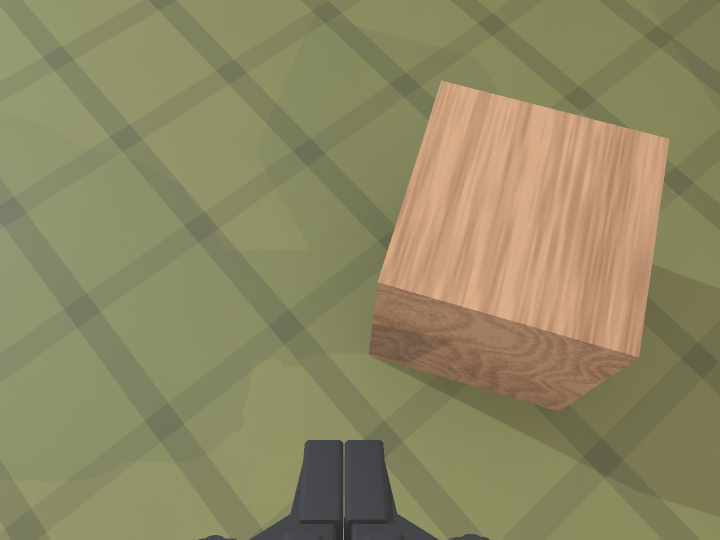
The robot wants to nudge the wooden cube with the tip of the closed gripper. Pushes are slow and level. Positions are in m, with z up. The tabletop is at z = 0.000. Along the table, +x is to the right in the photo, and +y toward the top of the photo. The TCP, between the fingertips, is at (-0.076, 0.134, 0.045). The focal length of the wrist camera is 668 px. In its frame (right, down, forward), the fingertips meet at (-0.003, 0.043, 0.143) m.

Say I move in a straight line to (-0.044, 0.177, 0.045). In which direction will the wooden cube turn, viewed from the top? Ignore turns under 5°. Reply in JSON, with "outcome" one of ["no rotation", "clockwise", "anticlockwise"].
{"outcome": "no rotation"}

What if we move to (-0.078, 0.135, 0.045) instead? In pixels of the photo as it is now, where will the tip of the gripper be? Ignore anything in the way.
(333, 463)

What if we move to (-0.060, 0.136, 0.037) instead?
(413, 467)
